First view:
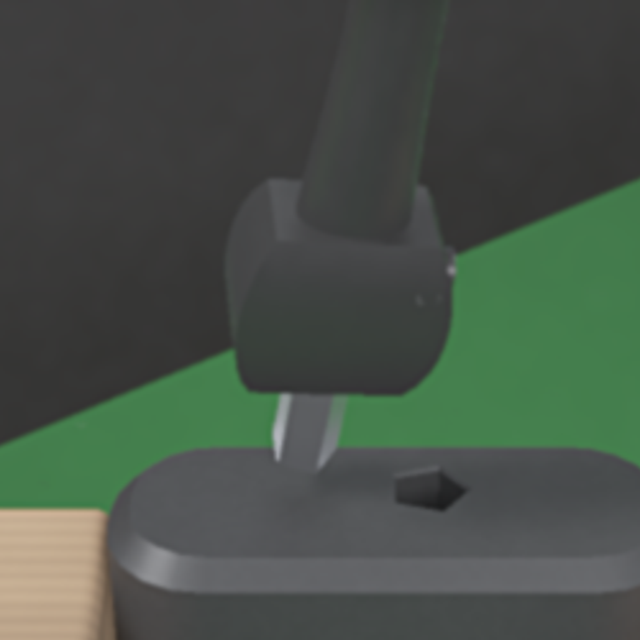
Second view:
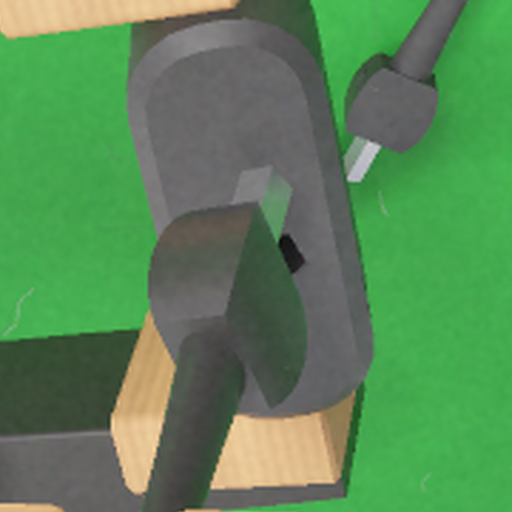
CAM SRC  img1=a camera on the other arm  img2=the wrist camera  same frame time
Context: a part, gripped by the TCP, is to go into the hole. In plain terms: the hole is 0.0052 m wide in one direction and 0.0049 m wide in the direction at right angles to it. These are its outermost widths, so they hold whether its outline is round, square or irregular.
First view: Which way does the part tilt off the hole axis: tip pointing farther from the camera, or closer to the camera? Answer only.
Farther

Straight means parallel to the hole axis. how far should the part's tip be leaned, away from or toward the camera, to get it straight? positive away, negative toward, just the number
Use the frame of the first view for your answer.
-14°

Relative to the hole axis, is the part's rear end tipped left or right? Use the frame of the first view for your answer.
Right

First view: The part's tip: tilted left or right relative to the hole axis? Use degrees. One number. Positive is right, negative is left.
-9

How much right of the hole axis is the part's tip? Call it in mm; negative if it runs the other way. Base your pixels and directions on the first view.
-9

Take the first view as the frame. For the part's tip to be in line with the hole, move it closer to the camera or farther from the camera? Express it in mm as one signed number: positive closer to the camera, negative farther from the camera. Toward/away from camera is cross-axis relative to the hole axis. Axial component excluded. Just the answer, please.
1

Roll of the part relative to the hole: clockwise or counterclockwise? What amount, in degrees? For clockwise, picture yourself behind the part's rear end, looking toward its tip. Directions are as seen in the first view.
Counterclockwise, 8°

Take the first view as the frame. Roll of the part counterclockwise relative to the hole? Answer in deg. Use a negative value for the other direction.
8

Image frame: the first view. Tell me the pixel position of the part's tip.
(301, 450)

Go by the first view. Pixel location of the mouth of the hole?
(428, 488)

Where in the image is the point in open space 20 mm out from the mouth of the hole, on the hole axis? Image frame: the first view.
(436, 228)

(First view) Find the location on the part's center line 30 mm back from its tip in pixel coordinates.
(377, 102)

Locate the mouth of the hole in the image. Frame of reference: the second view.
(274, 260)

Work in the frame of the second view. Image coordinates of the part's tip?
(265, 184)

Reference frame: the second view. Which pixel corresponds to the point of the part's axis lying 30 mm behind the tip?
(189, 448)

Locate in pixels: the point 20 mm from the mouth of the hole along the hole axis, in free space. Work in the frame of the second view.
(283, 390)

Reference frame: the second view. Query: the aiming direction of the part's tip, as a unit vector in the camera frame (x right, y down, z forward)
[0.27, -0.66, 0.70]

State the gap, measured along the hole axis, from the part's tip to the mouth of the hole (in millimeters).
3 mm

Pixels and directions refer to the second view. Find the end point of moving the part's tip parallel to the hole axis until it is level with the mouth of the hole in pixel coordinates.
(264, 170)

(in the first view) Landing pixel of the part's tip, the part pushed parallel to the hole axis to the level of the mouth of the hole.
(302, 482)
